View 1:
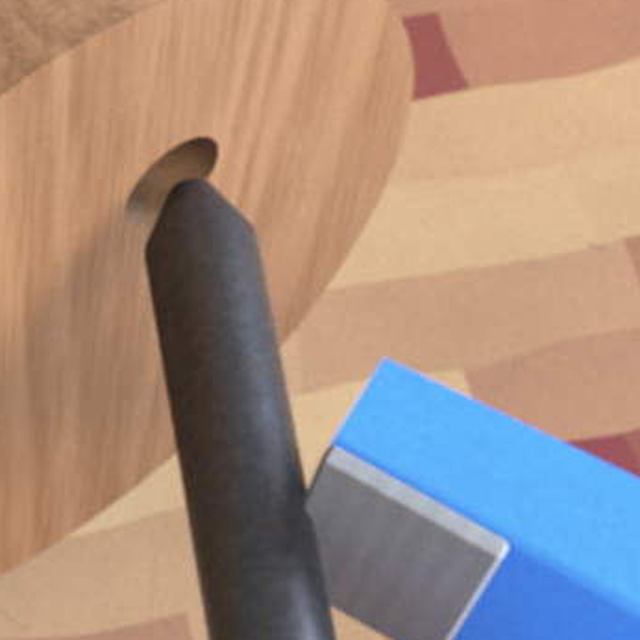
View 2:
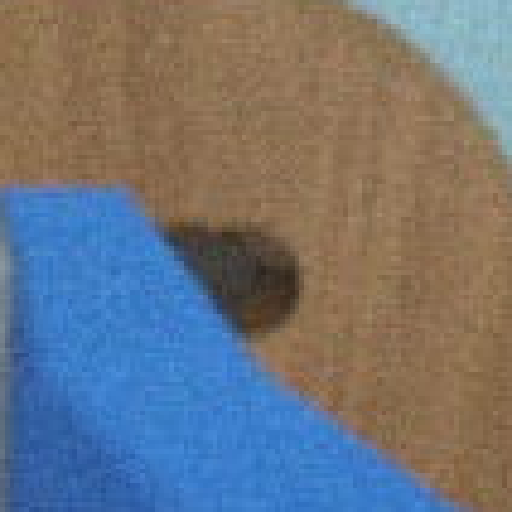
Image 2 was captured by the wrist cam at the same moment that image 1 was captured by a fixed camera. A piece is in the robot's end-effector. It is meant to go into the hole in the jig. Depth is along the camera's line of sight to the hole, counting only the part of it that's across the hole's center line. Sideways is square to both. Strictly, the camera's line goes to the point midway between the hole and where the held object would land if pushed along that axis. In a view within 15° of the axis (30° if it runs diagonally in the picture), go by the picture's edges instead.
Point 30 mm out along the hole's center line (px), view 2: [167, 397]
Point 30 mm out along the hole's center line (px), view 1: [414, 438]
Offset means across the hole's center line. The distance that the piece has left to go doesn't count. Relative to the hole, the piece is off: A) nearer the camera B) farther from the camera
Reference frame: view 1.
A
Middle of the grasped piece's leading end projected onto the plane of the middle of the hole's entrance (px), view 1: [171, 171]
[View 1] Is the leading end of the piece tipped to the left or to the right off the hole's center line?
Right
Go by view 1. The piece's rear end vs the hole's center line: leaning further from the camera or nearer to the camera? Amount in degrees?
17 degrees nearer
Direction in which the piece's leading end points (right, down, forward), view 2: [0.80, -0.09, 0.59]
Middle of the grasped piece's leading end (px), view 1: [190, 192]
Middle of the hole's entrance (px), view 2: [244, 281]
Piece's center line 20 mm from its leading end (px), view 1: [228, 398]
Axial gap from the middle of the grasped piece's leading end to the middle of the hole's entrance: 2.5 mm
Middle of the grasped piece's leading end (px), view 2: [238, 270]
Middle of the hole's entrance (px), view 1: [171, 182]
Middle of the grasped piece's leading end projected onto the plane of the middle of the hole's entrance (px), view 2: [243, 263]
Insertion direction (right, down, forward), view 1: [-0.58, -0.71, 0.41]
